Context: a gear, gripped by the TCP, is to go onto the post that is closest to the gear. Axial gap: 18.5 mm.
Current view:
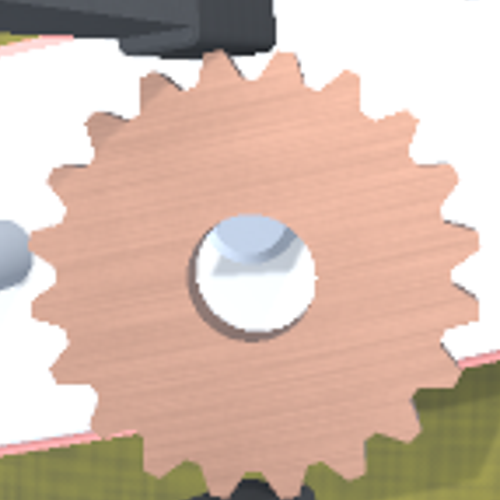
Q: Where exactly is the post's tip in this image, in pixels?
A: x=249, y=216
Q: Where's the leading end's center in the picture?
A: x=257, y=270
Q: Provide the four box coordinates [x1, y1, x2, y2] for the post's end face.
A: [211, 178, 286, 253]
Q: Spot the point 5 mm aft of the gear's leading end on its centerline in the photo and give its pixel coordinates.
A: x=253, y=276
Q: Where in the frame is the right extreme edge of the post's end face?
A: x=286, y=216
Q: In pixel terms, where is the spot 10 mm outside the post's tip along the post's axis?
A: x=239, y=221
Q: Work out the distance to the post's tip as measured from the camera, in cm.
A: 15.7 cm
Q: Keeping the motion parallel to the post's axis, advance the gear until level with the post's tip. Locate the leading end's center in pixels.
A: x=273, y=254
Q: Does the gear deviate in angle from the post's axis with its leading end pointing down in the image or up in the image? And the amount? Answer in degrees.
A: 0 deg
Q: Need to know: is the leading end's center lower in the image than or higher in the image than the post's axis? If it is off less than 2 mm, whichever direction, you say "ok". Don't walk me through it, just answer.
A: Lower
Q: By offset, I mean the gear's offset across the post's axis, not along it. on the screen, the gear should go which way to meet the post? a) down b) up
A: b
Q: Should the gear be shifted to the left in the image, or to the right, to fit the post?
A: It should be shifted to the left.
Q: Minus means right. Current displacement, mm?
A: -3 mm
